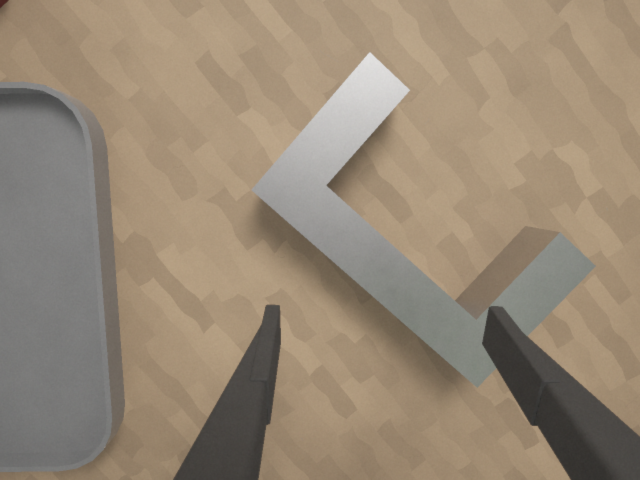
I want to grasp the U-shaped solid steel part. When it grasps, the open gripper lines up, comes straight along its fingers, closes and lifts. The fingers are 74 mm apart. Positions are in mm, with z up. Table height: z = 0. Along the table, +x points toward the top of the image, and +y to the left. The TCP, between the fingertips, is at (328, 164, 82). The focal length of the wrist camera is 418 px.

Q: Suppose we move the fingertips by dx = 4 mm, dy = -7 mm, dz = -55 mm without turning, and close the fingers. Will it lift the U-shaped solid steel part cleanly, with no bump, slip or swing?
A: No
